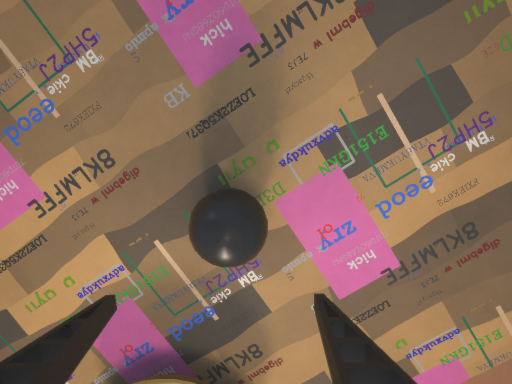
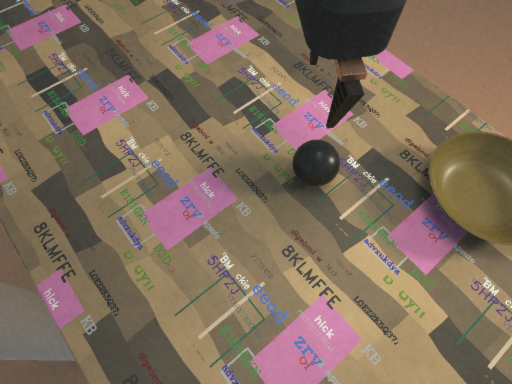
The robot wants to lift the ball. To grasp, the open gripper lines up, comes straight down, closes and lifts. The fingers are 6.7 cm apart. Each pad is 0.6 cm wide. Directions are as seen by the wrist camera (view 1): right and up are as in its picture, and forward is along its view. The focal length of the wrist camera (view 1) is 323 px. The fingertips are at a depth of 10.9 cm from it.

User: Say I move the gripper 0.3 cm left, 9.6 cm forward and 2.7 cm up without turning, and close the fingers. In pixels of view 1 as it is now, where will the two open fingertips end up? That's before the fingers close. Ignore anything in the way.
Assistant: [176, 208] and [282, 206]

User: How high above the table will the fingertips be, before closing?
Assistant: 3.3 cm

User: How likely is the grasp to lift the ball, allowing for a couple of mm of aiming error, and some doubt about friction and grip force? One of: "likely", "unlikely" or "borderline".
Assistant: borderline

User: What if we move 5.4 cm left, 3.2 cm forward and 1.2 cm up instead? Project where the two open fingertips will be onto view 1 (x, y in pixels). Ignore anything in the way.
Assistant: [25, 249] and [176, 247]

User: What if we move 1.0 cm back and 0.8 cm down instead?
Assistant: [101, 339] and [319, 339]
